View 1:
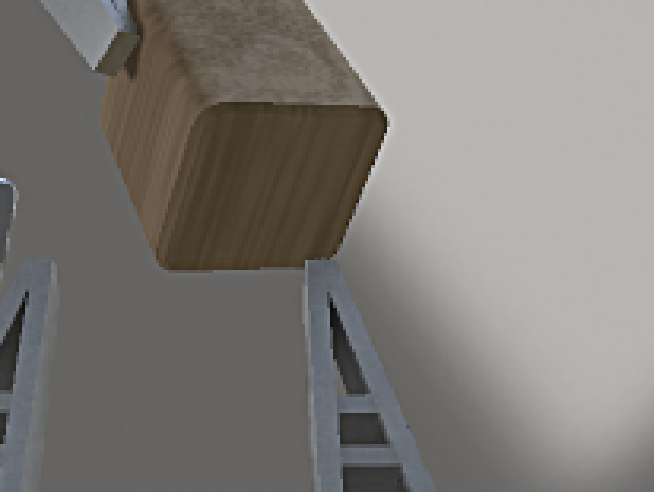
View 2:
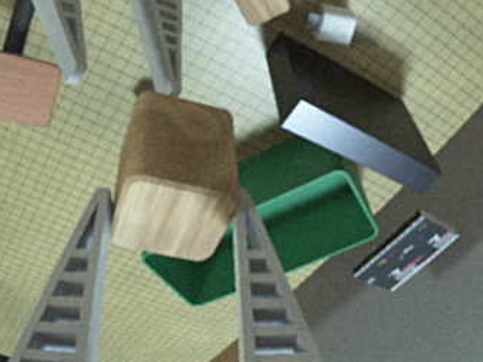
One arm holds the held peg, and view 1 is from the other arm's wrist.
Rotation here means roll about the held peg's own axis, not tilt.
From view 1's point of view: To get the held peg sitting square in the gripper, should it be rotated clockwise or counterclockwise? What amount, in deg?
clockwise, 18°
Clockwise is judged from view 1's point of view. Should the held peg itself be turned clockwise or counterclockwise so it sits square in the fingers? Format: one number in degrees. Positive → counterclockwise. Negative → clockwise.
-18
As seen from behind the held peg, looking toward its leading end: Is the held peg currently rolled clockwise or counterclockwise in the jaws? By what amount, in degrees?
clockwise, 18°
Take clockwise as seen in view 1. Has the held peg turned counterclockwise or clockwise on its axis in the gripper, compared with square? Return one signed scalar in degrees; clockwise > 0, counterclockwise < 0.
-18
